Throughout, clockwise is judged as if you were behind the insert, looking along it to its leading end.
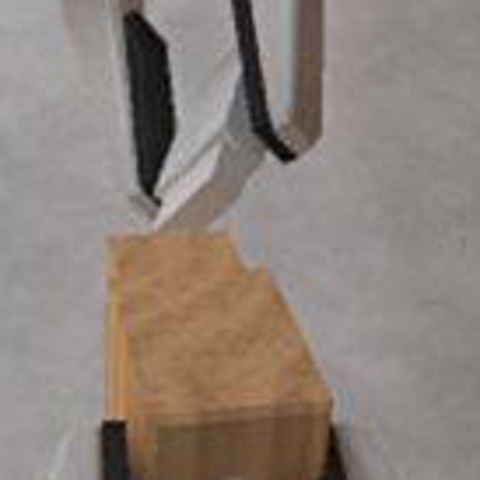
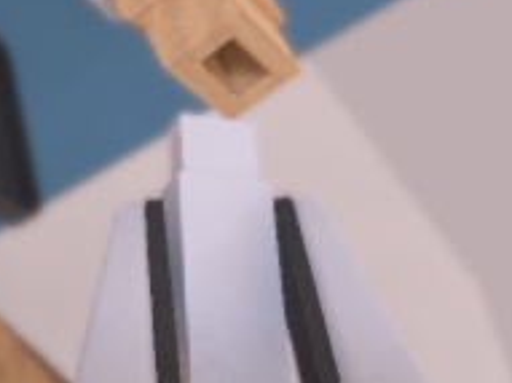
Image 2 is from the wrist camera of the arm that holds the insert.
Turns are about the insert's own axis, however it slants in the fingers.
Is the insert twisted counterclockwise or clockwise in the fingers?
Clockwise
